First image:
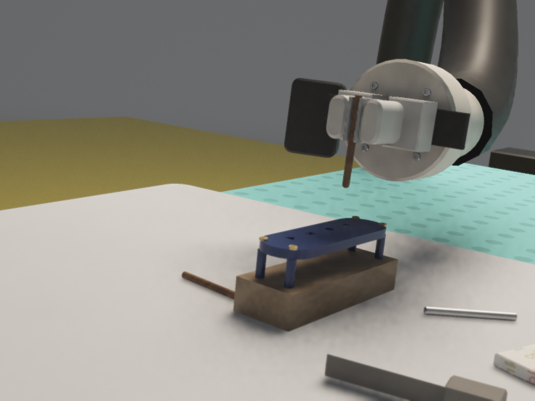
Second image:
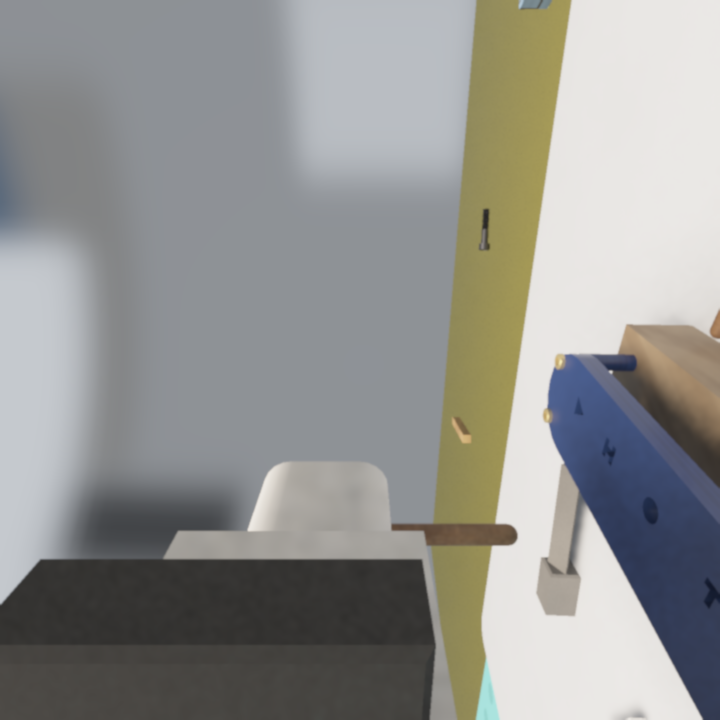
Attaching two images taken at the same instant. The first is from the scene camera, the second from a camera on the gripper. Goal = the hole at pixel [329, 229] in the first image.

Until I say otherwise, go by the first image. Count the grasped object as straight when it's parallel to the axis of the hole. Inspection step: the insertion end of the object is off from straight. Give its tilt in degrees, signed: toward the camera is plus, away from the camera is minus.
2°

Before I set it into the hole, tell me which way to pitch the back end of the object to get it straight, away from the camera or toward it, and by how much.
Toward the camera by 2°

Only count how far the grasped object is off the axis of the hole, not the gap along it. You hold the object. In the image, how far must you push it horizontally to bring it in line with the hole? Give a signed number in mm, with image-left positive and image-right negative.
+6 mm

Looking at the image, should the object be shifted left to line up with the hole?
Yes

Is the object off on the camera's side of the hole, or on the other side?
the camera's side

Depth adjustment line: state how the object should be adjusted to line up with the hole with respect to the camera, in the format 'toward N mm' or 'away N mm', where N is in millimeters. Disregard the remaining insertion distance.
away 2 mm
